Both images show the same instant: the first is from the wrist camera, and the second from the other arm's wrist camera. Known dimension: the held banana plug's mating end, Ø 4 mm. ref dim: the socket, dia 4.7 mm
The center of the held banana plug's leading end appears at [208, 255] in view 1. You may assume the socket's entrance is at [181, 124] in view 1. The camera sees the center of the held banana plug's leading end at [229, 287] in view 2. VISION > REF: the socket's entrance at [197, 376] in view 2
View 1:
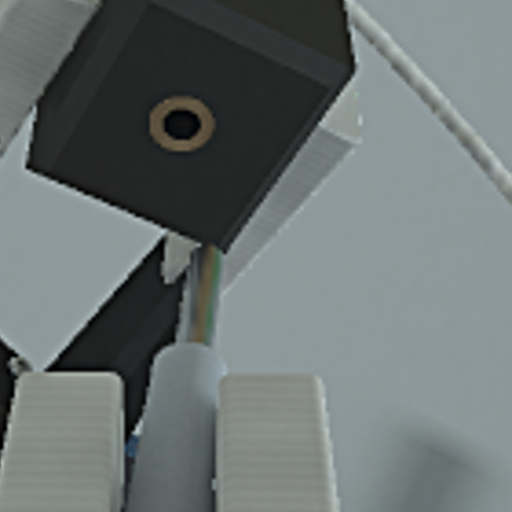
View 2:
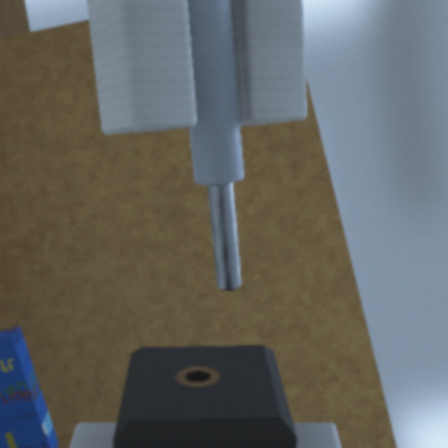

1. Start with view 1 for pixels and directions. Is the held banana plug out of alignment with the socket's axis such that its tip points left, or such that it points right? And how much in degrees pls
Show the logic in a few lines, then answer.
Tip at [208, 255]
30 mm back along its center line: [176, 461]
If it were straight, that would be at [207, 464]
The difference has a component of 31.8 px left
At about 10.72 px/mm, that's 31.8 / 10.72 = 3.0 mm
Its tail end leans asin(3.0 / 30) = 6° that way, so its tip points right
Final answer: 6° right
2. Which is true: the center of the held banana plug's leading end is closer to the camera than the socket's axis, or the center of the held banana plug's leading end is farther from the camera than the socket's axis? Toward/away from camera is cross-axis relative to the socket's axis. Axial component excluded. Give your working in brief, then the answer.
View 1: tip at [208, 255], socket at [181, 124]
View 2: tip at [229, 287], socket at [197, 376]
Let g be the gap along the axis, d the offset away from view 1's camera, and s the offset to the right in view 1
s ≈ 3.3 mm
In view 1 it looks 14.5 mm out along the axis: 0.56 g + 0.83 d - 0.02 s = 14.5
In view 2 it looks 14.4 mm out along the axis: 0.89 g - 0.4 d + 0.21 s = 14.4
Solving: g = 17.9 mm, d = 5.5 mm
Final answer: Farther
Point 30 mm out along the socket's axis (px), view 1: [176, 291]
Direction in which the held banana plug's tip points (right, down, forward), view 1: [0.10, -0.57, 0.82]
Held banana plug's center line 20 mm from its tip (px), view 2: [218, 165]
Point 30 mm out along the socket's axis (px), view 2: [194, 211]
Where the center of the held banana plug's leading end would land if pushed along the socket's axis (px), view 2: [229, 384]
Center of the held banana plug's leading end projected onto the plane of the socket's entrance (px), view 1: [208, 161]
